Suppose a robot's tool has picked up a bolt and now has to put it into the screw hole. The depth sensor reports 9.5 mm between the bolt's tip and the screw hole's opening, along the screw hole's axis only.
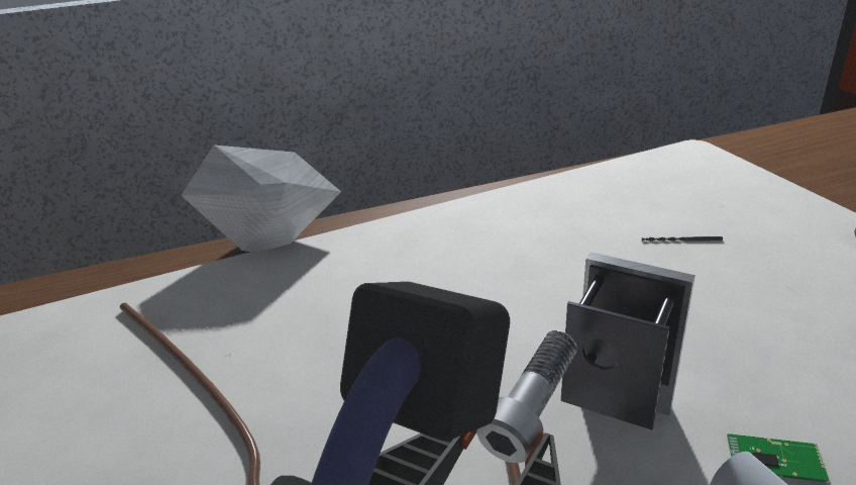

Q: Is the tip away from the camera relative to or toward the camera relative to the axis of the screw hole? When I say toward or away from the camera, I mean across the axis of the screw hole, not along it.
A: Toward
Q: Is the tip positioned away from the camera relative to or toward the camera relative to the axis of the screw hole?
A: Toward
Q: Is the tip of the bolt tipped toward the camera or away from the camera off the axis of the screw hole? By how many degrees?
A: Toward, 8 degrees
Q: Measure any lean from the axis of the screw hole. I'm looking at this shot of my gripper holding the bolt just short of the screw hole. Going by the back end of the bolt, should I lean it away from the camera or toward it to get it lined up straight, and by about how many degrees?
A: Toward the camera, 8°
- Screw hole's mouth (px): (600, 354)
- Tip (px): (561, 342)
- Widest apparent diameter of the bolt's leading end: 32 px
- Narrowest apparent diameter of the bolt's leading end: 20 px
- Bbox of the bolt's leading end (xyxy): [547, 330, 576, 354]
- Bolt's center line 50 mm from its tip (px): (514, 421)
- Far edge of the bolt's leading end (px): (557, 351)
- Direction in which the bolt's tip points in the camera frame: [0.52, -0.56, 0.65]
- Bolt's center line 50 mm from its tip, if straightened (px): (521, 413)
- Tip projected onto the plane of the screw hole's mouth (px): (568, 330)
